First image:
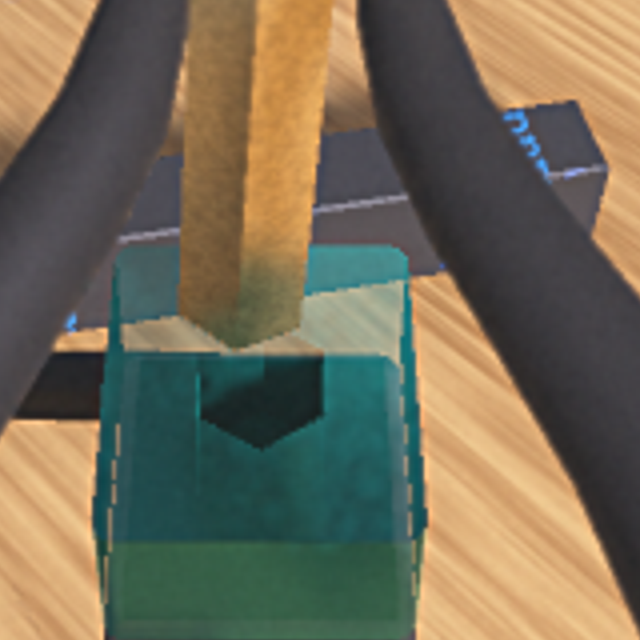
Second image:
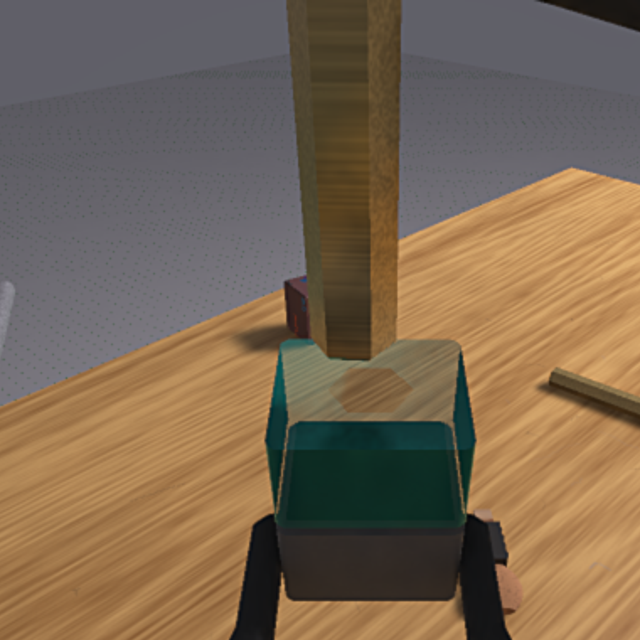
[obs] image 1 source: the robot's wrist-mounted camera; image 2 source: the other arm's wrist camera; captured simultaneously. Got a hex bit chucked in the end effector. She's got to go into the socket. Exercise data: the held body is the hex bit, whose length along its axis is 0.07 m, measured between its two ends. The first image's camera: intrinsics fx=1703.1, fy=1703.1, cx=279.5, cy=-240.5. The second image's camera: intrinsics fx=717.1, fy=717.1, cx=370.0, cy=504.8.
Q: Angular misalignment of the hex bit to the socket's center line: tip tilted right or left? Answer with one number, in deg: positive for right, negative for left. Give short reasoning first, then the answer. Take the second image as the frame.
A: Tip at [353, 343]
20 mm back along its center line: [347, 138]
If it were straight, that would be at [350, 142]
The difference has a component of 2.5 px left
At about 11.55 px/mm, that's 2.5 / 11.55 = 0.2 mm
Its tail end leans asin(0.2 / 20) = 1° that way, so its tip points right
So: 1

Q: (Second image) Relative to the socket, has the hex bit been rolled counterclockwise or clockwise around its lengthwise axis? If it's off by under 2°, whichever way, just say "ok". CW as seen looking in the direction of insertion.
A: clockwise

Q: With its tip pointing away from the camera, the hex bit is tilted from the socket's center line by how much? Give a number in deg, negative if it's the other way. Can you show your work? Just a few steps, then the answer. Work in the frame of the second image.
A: Tip at [353, 343]
20 mm back along its center line: [347, 138]
If it were straight, that would be at [350, 142]
The difference has a component of 4.3 px farther from the camera
At about 4.05 px/mm, that's 4.3 / 4.05 = 1.1 mm
Its tail end leans asin(1.1 / 20) = 3° that way, so its tip points closer to the camera
So: -3

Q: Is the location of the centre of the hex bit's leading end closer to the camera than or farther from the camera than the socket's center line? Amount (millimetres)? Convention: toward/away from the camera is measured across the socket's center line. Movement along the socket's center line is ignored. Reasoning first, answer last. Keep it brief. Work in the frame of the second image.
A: The second image: tip at [353, 343], socket at [370, 389]
The first image: tip at [242, 297], socket at [260, 382]
Let g be the gap along the axis, d the offset away from the second image's camera, and s the offset to the right in the second image
s ≈ -1.8 mm
In the second image it looks 4.8 mm out along the axis: 0.81 g + 0.59 d + 0.01 s = 4.8
In the first image it looks -1.1 mm across the axis (right is positive): 1.0 d = -1.1
Solving: g = 6.7 mm, d = -1.1 mm
So: 1.1 mm closer

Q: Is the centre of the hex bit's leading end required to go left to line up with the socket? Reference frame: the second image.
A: no

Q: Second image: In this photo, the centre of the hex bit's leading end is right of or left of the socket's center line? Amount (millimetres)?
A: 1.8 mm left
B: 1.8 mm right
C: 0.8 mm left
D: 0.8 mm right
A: A
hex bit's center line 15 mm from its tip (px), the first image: [253, 139]
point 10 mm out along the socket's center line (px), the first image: [259, 288]
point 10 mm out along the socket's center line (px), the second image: [370, 310]
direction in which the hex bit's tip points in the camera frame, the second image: [0.01, 0.74, 0.67]
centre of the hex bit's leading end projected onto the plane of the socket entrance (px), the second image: [354, 395]
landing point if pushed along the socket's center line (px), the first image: [243, 359]
